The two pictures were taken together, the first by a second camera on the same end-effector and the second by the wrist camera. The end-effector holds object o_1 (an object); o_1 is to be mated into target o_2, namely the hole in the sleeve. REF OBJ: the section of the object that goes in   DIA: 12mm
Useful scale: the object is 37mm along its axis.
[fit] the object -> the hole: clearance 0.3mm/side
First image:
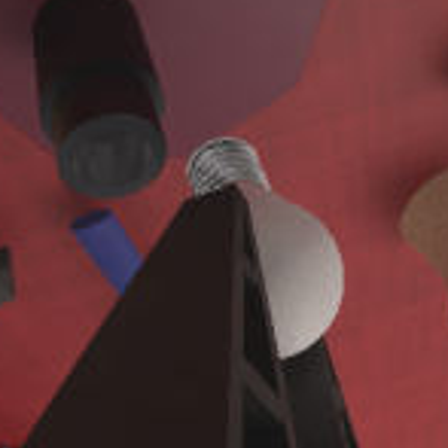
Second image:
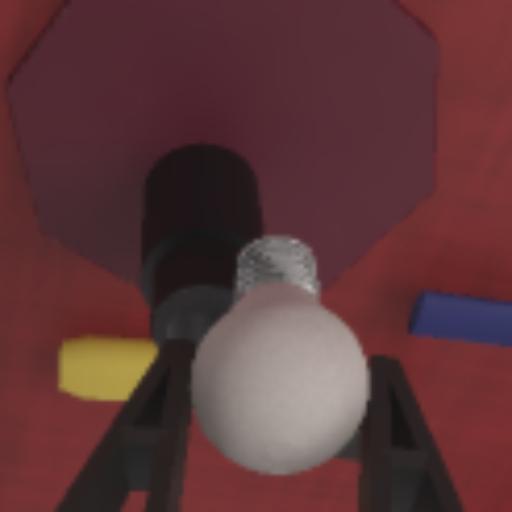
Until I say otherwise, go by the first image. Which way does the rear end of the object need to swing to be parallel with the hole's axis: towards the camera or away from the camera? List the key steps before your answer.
If it were straight, the object would be seen about 45° from end-on
It's seen about 41° from end-on
Its rear end leans 45 - 41 = 4° towards the camera, so its leading end points away from the camera
Final answer: away

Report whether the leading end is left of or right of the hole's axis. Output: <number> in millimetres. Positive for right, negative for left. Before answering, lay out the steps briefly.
Leading end at (221, 163), hole at (113, 160)
Gap along the axis ≈ 2.4 mm
Pushed straight in, it lands at (217, 154)
Its miss has a component of 102.1 px right
Scale that way ≈ 6.08 px/mm
Offset = 102.1 / 6.08 = 16.8 mm
Final answer: 16.8

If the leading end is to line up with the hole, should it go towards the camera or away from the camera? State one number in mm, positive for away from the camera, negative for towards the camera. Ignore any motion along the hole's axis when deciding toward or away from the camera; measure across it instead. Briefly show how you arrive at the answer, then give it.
The first image: leading end at (221, 163), hole at (113, 160)
The second image: leading end at (275, 265), hole at (207, 330)
Let g be the gap along the axis, d the offset away from the first image's camera, and s the offset to the right in the first image
s ≈ 16.8 mm
In the first image it looks 4.2 mm out along the axis: 0.67 g + 0.74 d - 0.08 s = 4.2
In the second image it looks 10.5 mm across the axis (right is positive): 0.95 d + 0.32 s = 10.5
Solving: g = 2.3 mm, d = 5.4 mm
Final answer: -5.4

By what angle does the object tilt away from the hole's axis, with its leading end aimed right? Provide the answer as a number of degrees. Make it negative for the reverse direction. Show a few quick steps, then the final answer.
Leading end at (221, 163)
30 mm back along its center line: (269, 301)
If it were straight, that would be at (274, 308)
The difference has a component of 4.4 px left
At about 7.28 px/mm, that's 4.4 / 7.28 = 0.6 mm
Its rear end leans asin(0.6 / 30) = 1° that way, so its leading end points right
Final answer: 1

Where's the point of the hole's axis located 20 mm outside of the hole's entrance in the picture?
(133, 252)

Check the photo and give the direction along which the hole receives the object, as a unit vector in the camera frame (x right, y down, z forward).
[-0.22, -0.75, 0.63]

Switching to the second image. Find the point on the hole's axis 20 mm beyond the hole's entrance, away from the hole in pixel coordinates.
(212, 419)

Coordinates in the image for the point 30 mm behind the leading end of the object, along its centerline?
(280, 407)

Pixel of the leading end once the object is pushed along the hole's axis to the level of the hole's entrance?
(274, 256)
